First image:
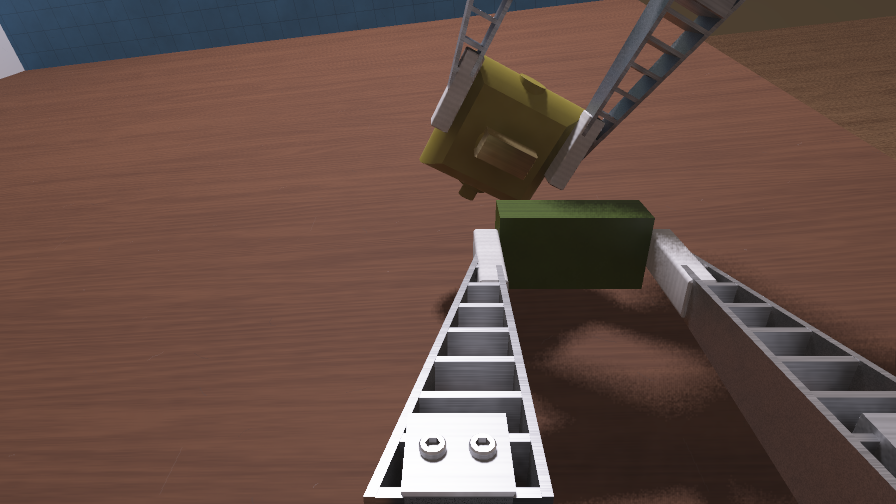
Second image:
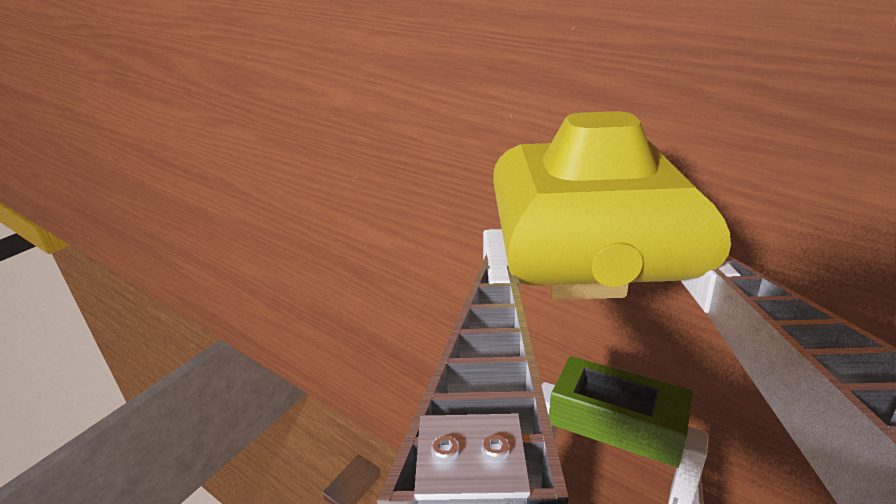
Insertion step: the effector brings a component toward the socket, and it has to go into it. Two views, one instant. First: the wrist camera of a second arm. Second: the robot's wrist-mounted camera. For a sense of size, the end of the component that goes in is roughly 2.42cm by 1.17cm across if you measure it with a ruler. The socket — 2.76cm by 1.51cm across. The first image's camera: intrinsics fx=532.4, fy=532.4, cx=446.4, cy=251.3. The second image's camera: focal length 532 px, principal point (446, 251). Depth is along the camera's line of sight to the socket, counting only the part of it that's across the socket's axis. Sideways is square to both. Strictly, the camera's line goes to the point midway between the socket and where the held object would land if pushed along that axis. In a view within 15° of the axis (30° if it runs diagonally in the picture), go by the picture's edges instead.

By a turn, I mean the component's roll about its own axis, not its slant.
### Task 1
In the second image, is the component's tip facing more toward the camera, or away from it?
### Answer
away
